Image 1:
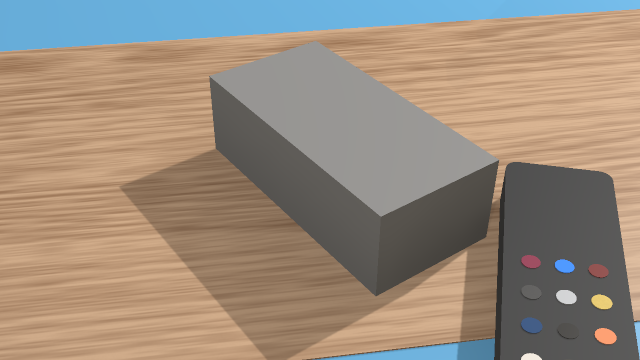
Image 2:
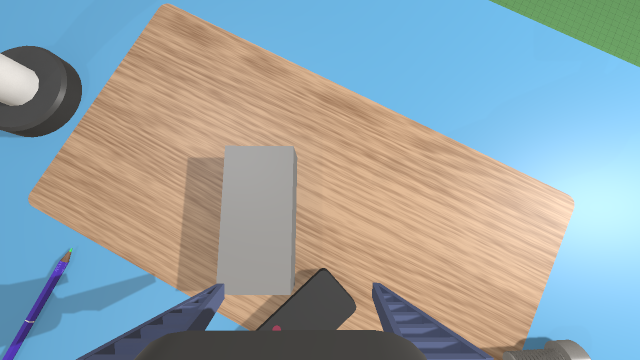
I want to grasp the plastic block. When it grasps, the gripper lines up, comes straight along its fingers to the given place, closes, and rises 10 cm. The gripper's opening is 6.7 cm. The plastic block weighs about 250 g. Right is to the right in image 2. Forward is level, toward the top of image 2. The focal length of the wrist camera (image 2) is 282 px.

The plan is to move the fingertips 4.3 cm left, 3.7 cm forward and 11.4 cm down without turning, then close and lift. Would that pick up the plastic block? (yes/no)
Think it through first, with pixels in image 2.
Open fingertips: [221, 217] and [298, 217]
Their height above the table: 2.5 cm
Way in: clear.
The fingers overlap it by 1.6 cm from their tips.
Width at the pads: 5.8 cm
Once gripped, the pads press on it head-on.
Weight: about 250 g
Center of mass: [261, 217]
The pads can hold that.
Answer: yes

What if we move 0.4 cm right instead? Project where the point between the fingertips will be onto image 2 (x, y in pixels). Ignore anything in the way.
[306, 290]

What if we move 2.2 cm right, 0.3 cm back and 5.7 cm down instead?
[338, 276]

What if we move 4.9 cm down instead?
[304, 273]

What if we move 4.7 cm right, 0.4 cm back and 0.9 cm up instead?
[408, 305]

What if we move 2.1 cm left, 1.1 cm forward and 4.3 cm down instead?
[269, 255]

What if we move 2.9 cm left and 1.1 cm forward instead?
[234, 265]

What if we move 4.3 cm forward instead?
[299, 195]
